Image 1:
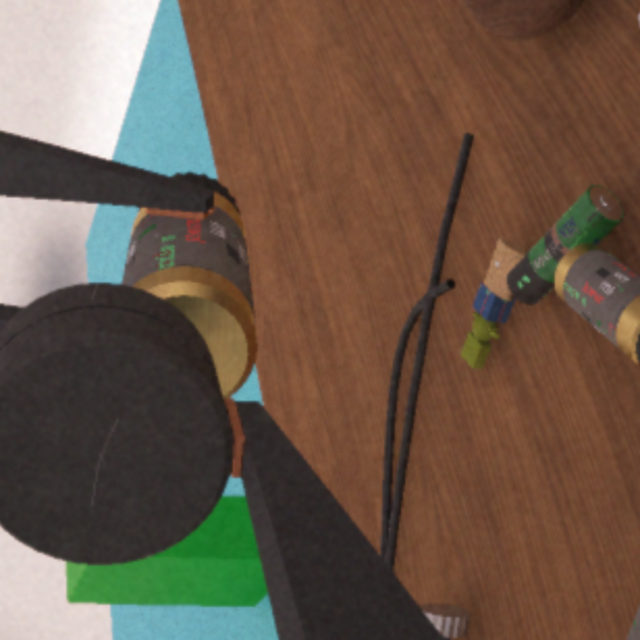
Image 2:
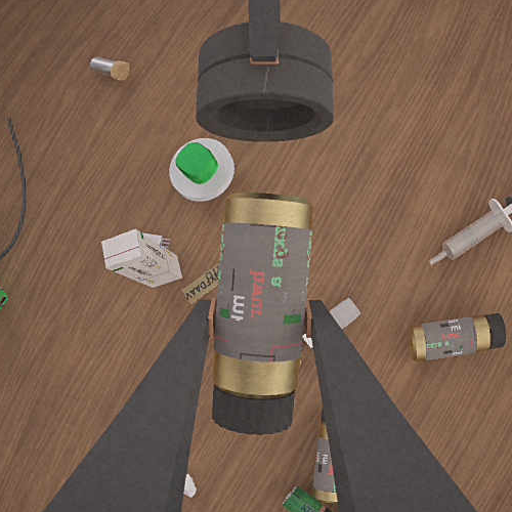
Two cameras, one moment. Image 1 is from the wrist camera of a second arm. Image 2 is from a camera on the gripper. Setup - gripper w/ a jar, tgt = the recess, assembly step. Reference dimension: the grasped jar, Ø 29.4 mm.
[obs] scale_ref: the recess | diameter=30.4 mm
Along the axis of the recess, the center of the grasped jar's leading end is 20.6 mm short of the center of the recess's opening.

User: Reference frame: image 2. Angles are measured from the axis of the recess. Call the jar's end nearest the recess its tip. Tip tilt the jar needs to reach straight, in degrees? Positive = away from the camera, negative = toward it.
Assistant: +5.7°
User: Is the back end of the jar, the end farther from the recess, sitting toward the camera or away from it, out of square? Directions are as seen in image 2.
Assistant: Away from it
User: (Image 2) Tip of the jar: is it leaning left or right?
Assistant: Right.
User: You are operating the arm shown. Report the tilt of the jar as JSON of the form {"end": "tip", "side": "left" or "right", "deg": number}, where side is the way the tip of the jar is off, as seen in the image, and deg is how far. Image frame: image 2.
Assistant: {"end": "tip", "side": "right", "deg": 4.5}
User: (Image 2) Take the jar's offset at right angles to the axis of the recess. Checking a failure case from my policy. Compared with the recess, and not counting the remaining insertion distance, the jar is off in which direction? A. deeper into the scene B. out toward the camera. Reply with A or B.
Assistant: A
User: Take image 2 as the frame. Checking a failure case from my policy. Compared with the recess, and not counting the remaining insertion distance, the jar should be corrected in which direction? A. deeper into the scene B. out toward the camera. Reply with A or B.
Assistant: B
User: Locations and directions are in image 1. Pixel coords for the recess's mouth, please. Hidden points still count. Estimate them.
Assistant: (99, 393)
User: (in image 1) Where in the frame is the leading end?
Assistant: (183, 353)
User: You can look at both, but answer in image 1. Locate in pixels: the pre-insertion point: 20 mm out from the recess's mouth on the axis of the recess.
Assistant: (99, 348)
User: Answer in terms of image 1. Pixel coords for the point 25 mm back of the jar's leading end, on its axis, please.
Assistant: (186, 300)
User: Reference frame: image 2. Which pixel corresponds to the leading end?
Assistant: (269, 197)
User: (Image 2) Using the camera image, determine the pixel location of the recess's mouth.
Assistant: (264, 121)
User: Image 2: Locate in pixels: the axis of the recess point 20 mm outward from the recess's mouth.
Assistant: (264, 184)
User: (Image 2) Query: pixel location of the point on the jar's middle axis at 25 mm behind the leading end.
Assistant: (263, 273)
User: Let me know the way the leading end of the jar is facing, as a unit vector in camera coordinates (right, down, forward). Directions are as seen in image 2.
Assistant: [0.08, -1.00, -0.05]
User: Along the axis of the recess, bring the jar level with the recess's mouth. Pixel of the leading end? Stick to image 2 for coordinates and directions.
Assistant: (269, 138)
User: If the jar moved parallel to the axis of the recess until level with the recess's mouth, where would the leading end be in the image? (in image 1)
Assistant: (193, 399)
